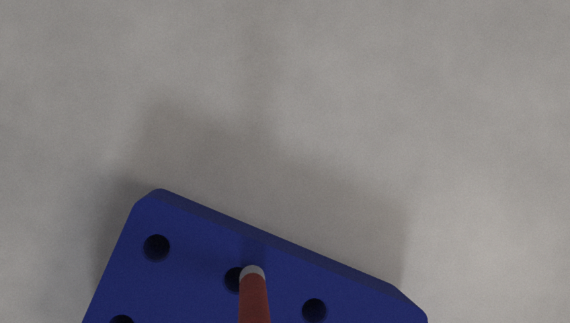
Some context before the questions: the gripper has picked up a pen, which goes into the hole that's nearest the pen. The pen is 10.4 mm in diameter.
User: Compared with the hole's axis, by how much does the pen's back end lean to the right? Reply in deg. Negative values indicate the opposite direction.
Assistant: -2
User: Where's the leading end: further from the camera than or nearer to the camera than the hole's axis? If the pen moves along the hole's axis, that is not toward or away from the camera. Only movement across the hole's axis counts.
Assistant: Nearer
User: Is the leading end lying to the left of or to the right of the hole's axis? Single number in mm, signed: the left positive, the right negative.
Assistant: -6.5
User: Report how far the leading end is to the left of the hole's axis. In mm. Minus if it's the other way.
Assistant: -6.5
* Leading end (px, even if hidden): (252, 276)
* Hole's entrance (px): (237, 280)
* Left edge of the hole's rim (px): (224, 282)
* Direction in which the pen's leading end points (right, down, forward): [-0.08, -0.06, 1.00]
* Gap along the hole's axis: 1.4 mm
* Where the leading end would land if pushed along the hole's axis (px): (252, 275)
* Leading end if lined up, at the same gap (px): (237, 280)
